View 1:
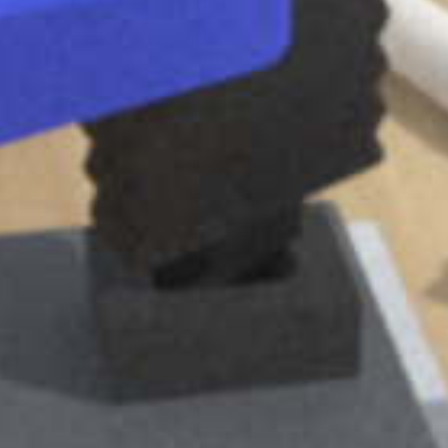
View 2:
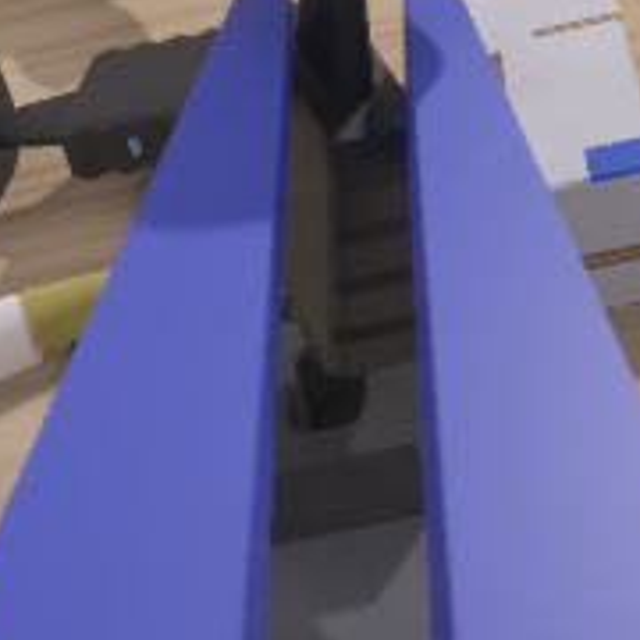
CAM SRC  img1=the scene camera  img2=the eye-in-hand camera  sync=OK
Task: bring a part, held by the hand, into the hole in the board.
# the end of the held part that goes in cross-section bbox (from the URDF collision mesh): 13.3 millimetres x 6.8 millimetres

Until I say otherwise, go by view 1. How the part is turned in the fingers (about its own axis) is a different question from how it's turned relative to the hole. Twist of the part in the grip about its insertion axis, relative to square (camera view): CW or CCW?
CCW
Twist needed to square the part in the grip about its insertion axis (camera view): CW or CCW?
CW
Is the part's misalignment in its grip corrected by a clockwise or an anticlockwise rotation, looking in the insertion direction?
Clockwise
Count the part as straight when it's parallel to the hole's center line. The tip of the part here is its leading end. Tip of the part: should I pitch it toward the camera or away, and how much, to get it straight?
Toward, 16°
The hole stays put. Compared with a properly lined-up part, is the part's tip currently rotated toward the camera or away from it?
The tip is rotated 16° away from the camera.
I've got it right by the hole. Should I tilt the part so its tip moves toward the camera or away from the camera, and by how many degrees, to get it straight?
Tip toward the camera, 16°
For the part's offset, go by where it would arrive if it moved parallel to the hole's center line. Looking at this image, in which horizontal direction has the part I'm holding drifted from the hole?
To the right.
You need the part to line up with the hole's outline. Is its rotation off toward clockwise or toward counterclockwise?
It's off toward counterclockwise.
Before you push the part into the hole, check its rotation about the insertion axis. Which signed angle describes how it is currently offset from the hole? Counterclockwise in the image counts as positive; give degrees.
+20°
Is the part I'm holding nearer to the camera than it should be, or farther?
It's nearer than it should be.
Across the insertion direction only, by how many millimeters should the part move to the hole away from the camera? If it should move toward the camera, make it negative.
+2 mm
